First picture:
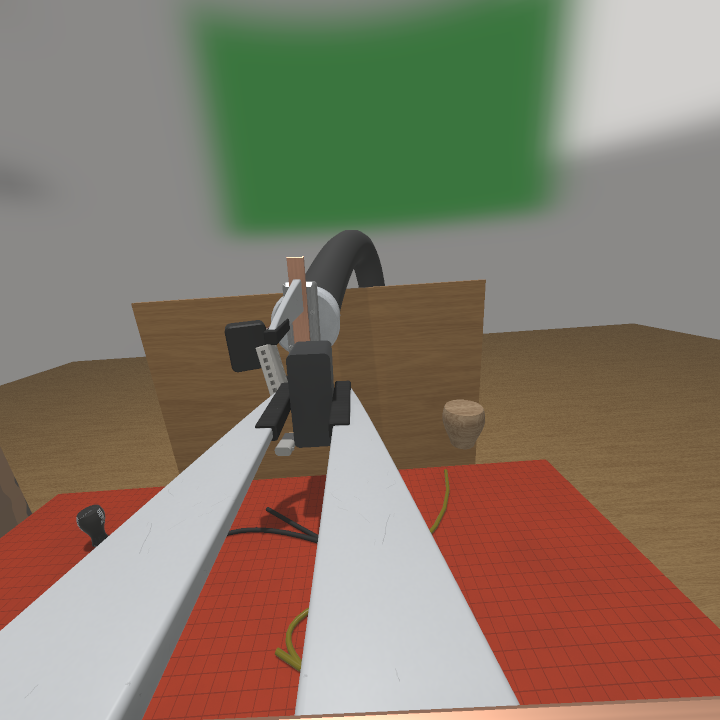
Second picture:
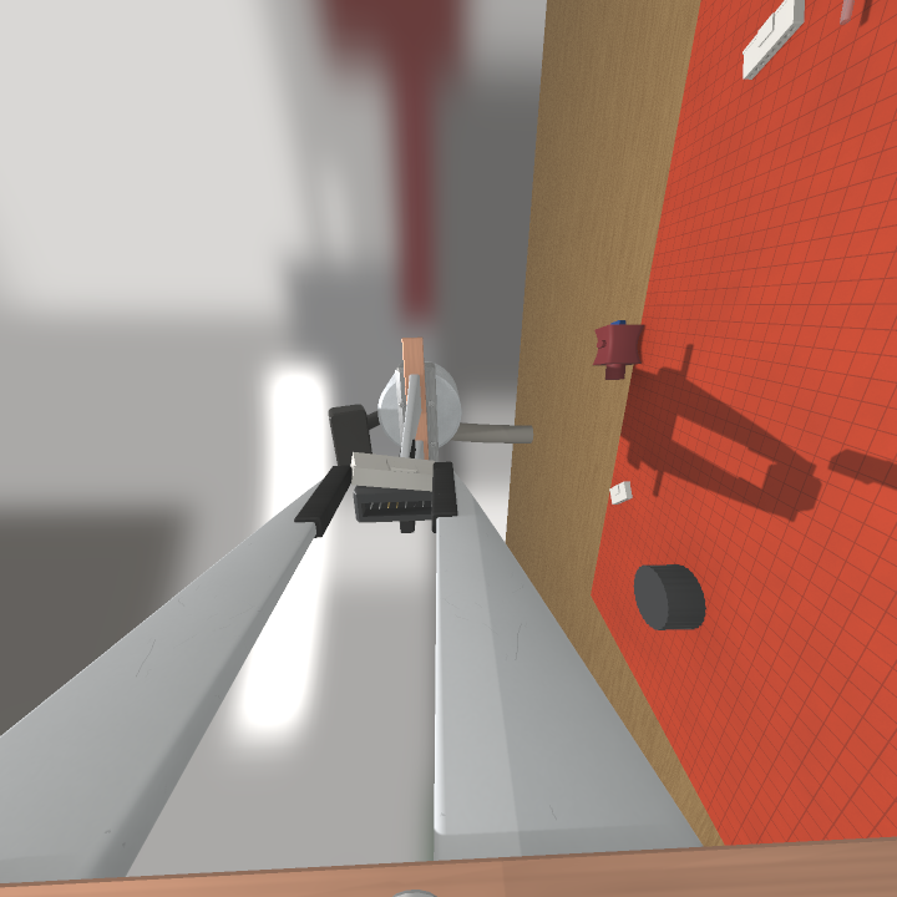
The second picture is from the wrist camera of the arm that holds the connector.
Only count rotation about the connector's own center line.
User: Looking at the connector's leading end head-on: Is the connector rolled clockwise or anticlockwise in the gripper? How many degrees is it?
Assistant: 14.6° anticlockwise

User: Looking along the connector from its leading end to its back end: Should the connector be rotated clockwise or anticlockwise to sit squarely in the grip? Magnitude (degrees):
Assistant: 14.6° clockwise

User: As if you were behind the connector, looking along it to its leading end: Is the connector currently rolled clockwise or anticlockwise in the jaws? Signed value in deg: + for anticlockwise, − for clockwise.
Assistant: -14.6
